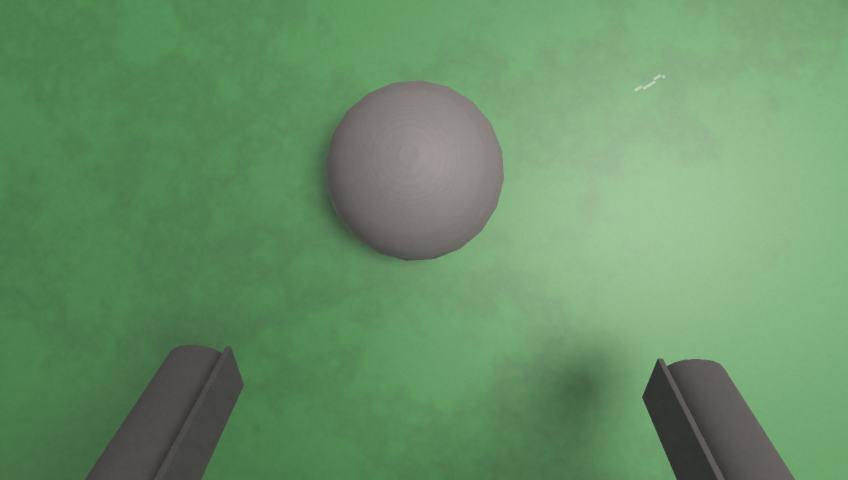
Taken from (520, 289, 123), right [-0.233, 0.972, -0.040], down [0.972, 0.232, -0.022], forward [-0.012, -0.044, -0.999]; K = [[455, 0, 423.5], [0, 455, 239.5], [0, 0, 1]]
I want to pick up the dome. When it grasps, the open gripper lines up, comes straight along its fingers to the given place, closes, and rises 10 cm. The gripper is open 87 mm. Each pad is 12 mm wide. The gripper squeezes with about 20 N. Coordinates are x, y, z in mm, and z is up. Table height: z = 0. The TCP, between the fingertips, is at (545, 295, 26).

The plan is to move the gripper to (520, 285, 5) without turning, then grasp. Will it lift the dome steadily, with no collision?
No
